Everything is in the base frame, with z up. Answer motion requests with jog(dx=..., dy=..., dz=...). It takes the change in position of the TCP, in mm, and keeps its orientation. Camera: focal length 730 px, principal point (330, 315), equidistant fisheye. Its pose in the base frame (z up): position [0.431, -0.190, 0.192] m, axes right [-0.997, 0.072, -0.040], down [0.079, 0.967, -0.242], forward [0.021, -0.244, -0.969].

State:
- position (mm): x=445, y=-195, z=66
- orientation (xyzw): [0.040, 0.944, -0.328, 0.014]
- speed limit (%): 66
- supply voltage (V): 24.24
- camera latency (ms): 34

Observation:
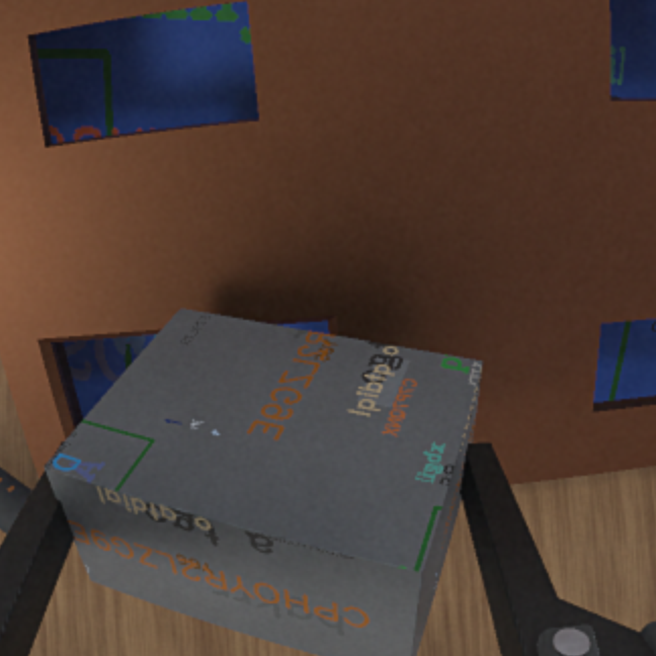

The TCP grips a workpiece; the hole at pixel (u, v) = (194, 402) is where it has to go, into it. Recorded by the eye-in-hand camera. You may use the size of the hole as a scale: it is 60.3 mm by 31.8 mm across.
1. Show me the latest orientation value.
[0.040, 0.944, -0.328, 0.014]
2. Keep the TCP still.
jog(dx=0, dy=0, dz=0)
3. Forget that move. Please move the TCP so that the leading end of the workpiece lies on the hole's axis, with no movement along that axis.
jog(dx=29, dy=6, dz=-5)
